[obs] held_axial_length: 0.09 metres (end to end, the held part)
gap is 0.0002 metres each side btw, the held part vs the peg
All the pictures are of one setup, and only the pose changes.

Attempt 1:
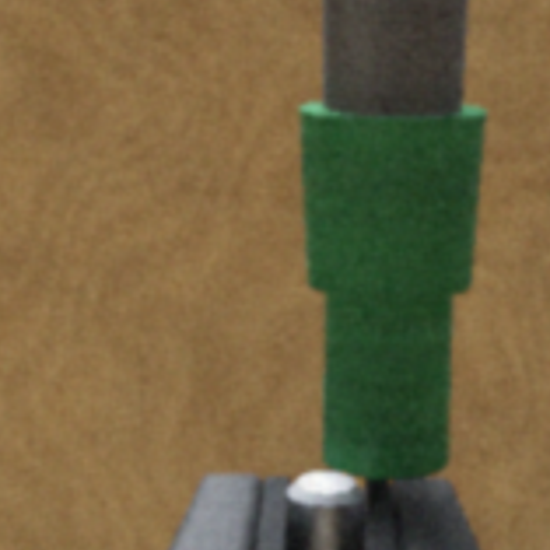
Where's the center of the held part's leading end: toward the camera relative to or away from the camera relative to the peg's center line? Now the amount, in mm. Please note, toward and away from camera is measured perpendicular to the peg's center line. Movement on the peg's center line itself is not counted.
Away, 4.5 mm
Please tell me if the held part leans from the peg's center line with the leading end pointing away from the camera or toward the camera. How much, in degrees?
Toward, 2 degrees
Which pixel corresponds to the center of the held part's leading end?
[385, 463]
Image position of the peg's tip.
[327, 482]
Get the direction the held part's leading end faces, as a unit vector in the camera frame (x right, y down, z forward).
[-0.01, 0.98, 0.22]
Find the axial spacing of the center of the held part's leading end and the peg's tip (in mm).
0.3 mm

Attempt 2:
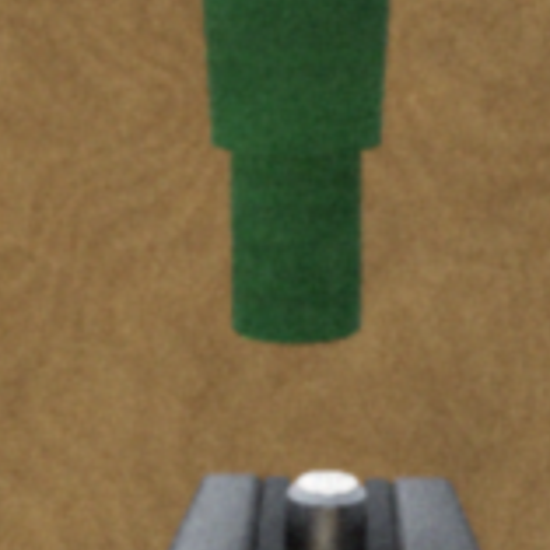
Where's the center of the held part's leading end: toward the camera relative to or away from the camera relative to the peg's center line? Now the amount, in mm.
Away, 2.9 mm
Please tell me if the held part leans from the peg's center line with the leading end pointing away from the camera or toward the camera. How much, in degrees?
Toward, 1 degree
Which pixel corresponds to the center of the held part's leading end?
[296, 330]
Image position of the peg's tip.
[327, 482]
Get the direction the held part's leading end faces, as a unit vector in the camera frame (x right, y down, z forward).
[0.00, 0.97, 0.23]
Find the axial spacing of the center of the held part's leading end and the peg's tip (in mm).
11.8 mm

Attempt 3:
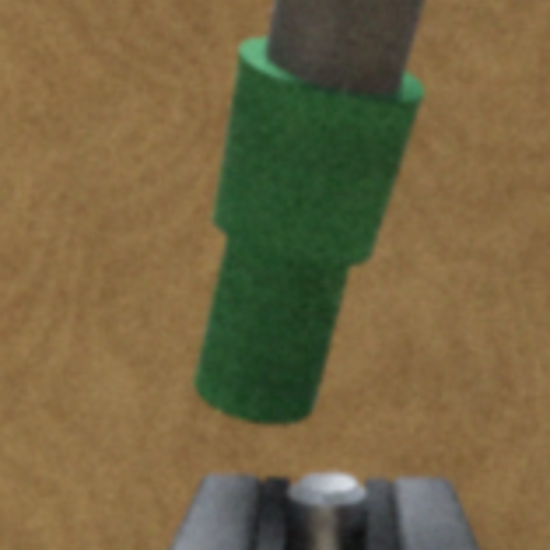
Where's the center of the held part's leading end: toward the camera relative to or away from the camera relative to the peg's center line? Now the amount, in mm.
Away, 8.9 mm
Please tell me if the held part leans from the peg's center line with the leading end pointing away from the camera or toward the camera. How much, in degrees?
Away, 9 degrees
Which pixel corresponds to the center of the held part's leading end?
[253, 397]
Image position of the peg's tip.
[327, 482]
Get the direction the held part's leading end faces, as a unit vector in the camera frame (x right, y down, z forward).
[-0.23, 0.89, 0.38]
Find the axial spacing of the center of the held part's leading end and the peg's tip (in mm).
4.5 mm

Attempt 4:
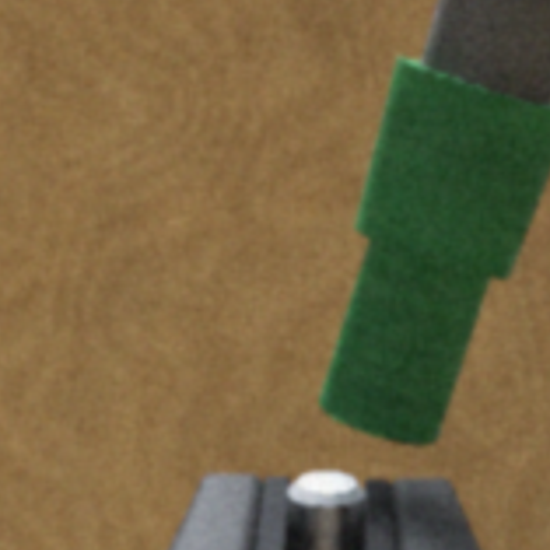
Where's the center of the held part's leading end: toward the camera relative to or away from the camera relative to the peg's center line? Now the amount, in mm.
Away, 6.1 mm
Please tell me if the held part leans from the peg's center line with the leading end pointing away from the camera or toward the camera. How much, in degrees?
Toward, 3 degrees
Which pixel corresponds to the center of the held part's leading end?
[377, 423]
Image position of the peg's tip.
[327, 482]
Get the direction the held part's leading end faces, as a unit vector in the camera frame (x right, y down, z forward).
[-0.29, 0.94, 0.20]
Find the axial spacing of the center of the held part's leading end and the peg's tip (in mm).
3.2 mm

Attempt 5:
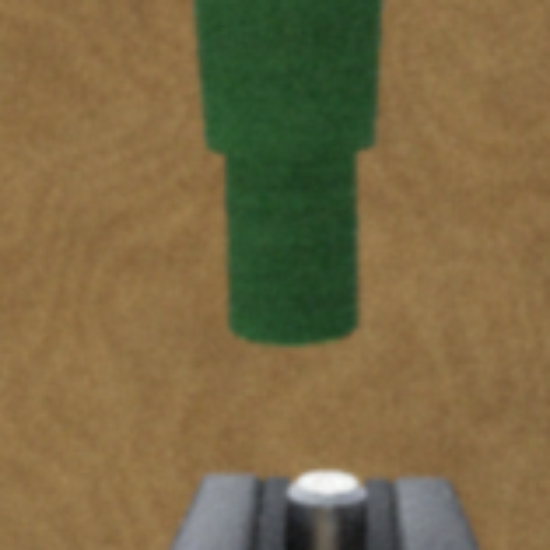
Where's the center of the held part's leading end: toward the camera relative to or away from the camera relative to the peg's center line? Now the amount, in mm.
Away, 2.9 mm
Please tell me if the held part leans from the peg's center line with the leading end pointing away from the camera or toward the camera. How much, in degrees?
Away, 2 degrees
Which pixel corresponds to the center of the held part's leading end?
[293, 328]
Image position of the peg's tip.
[327, 482]
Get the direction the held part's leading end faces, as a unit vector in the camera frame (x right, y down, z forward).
[0.01, 0.96, 0.28]
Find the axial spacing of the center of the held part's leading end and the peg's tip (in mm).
11.9 mm
